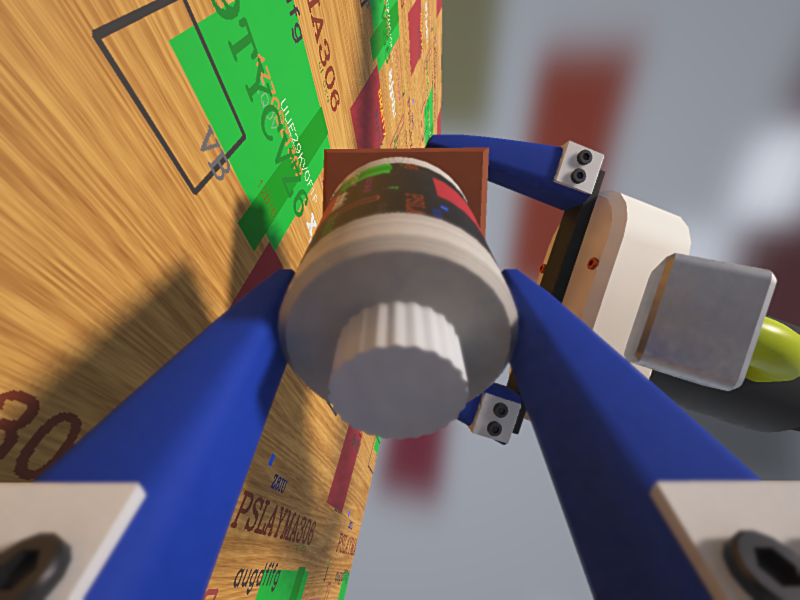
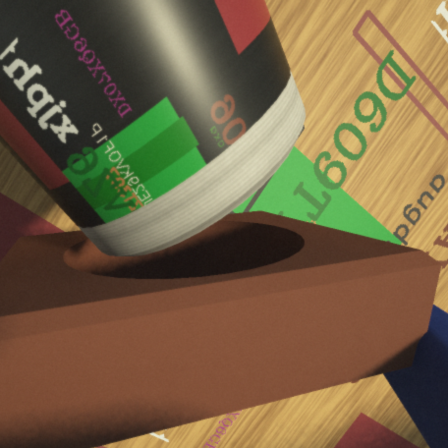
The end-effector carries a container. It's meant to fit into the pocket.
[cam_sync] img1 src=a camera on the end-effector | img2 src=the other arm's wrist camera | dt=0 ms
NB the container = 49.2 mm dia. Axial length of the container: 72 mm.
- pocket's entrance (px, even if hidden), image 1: (401, 244)
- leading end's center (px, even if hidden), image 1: (398, 230)
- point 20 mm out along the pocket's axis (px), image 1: (395, 237)
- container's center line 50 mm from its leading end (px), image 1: (398, 320)
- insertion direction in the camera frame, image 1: [0.11, -0.03, 0.99]
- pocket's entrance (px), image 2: (183, 241)
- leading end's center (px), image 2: (193, 181)
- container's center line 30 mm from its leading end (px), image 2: (100, 32)
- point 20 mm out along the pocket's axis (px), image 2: (176, 144)
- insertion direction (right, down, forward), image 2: [0.06, 0.93, 0.36]
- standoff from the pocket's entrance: 12.5 mm
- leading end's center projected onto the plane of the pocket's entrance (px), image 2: (196, 239)
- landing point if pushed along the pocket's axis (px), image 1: (402, 236)
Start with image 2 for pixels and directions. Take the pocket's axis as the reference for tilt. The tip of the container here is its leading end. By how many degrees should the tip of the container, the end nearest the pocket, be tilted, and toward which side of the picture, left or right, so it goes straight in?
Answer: 29° to the left
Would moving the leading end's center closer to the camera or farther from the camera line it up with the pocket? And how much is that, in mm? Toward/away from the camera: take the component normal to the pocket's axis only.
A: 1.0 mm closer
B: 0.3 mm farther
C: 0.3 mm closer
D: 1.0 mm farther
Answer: A
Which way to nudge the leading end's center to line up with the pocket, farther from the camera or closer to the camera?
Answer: closer
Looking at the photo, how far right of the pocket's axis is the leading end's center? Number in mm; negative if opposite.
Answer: +3.1
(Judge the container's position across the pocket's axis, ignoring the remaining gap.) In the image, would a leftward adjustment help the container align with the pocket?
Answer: Yes
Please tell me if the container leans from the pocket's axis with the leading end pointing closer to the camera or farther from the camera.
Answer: farther
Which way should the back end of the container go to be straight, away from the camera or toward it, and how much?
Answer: Away from the camera, 17 degrees.
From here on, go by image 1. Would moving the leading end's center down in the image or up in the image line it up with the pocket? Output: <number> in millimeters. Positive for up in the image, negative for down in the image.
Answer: -3.3
